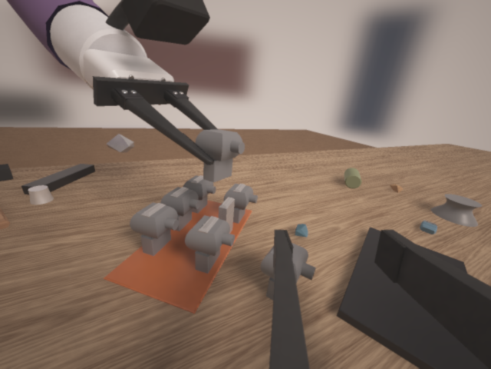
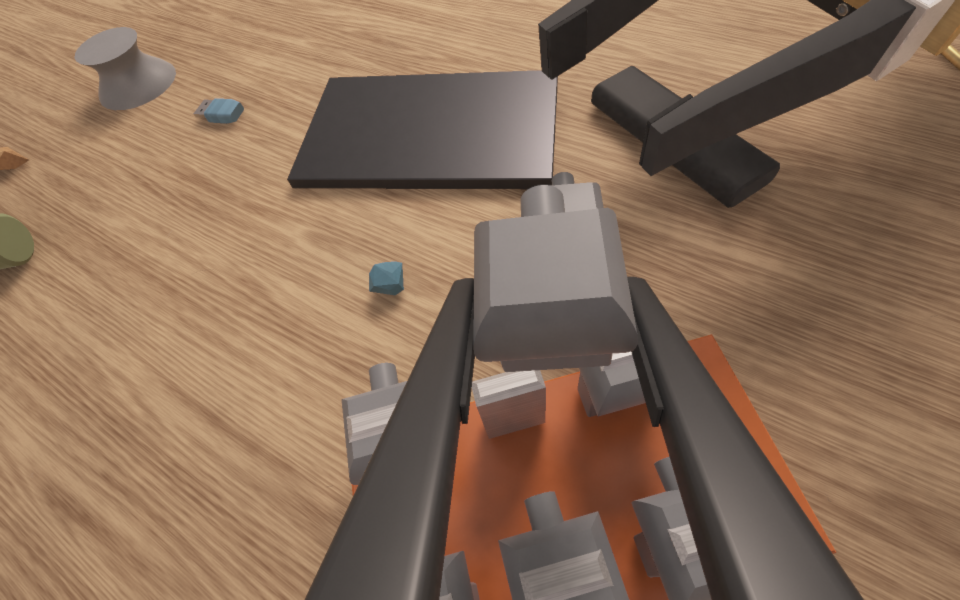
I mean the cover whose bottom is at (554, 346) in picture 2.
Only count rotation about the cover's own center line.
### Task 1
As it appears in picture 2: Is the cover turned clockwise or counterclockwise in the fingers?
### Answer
counterclockwise
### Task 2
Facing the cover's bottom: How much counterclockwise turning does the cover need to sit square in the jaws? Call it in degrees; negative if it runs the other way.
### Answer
2
